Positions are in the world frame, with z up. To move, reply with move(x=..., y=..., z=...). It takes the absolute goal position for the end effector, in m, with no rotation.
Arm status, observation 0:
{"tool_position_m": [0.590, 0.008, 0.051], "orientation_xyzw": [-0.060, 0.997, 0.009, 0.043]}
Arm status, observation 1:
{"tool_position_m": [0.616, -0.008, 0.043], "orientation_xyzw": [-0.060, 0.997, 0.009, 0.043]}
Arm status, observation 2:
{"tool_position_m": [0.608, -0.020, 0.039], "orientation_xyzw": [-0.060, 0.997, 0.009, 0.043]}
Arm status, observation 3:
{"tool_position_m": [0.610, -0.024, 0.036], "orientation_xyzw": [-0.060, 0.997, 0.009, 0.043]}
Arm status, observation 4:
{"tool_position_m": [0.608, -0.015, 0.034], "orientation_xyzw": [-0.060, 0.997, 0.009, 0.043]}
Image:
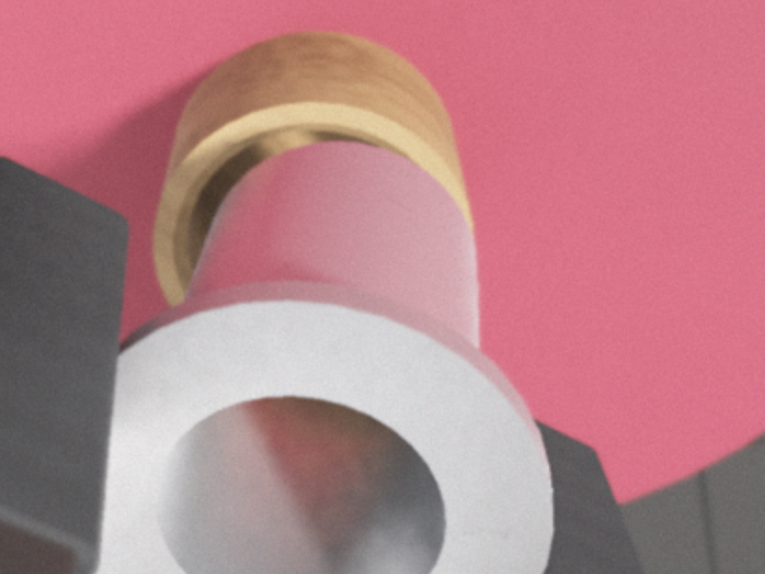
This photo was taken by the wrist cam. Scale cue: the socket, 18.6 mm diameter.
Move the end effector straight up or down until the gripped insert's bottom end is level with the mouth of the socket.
move(x=0.608, y=-0.015, z=0.026)

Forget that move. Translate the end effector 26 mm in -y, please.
move(x=0.608, y=-0.041, z=0.034)

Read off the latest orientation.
[-0.060, 0.997, 0.009, 0.043]
